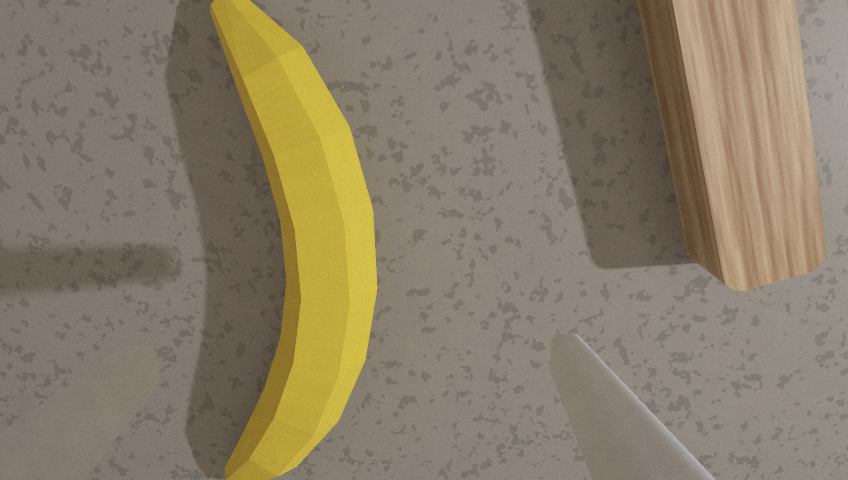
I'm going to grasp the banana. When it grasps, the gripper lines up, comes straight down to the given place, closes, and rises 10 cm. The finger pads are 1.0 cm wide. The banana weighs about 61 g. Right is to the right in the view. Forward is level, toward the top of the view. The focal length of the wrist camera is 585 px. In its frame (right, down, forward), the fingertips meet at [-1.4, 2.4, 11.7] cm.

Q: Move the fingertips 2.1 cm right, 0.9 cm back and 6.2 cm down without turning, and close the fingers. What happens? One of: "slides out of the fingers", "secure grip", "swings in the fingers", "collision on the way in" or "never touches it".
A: collision on the way in
